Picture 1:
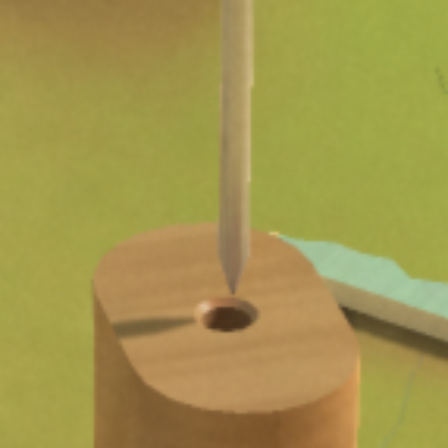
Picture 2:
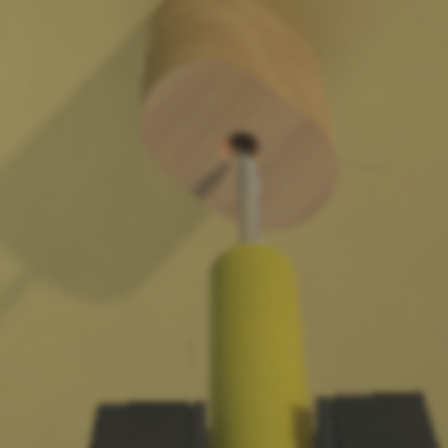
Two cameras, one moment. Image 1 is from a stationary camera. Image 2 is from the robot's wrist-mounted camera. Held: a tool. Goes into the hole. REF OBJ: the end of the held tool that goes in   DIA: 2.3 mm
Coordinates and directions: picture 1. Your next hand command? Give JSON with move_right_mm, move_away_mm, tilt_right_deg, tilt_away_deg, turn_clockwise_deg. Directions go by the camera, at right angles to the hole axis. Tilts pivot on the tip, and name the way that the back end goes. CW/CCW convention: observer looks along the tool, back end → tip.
{"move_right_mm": -0.5, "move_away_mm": 0.1, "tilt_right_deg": 0, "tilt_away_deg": 0, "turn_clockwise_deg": 0}
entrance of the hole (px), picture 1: [226, 314]
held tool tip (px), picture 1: [232, 293]
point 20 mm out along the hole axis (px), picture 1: [229, 87]
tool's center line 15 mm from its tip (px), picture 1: [235, 123]
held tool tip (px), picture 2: [245, 153]
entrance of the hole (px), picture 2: [241, 148]
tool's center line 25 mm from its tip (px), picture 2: [250, 244]
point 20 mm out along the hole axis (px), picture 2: [244, 218]
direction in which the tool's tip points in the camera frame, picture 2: [-0.04, -0.37, 0.93]
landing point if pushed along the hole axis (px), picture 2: [244, 147]
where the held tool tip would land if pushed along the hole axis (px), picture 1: [232, 315]
